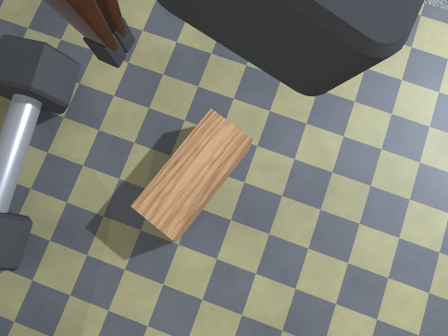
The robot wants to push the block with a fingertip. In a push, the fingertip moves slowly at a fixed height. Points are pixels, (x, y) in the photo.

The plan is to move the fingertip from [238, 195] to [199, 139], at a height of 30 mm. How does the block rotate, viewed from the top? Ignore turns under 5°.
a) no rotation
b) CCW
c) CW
b
